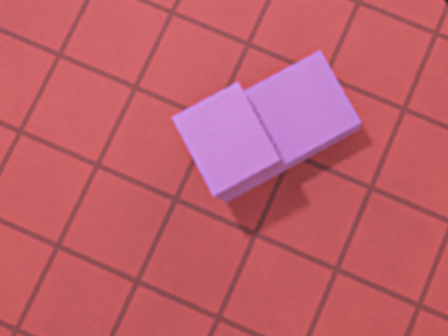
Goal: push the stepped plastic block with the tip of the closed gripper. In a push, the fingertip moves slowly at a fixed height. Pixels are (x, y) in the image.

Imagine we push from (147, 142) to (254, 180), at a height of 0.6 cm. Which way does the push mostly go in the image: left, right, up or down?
right

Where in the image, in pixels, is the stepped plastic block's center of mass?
(259, 131)

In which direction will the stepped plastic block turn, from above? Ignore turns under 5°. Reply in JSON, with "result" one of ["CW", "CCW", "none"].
{"result": "CCW"}
